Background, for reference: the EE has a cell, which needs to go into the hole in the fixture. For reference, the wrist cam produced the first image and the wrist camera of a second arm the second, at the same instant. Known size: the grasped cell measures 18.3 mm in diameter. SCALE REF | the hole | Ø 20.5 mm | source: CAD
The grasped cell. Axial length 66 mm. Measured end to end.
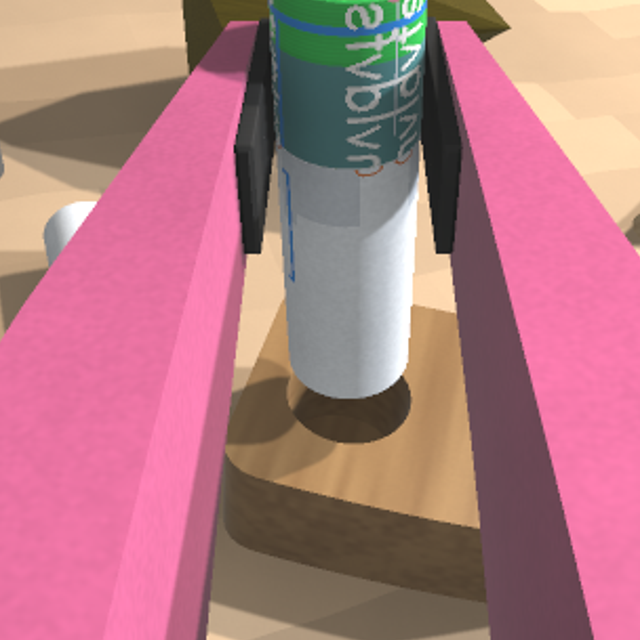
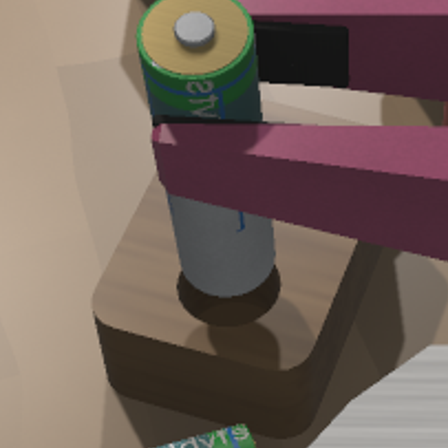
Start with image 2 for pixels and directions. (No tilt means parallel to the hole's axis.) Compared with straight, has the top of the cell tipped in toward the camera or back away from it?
It has tipped 6 degrees in toward the camera.
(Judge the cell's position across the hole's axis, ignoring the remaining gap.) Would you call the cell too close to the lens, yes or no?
Yes
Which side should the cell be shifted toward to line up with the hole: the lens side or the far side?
the far side
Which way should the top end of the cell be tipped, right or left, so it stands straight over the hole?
It should be tipped right.
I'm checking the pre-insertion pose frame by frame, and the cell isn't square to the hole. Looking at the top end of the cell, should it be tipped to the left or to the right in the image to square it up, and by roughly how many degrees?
To the right, about 2°
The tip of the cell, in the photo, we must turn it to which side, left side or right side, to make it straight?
left
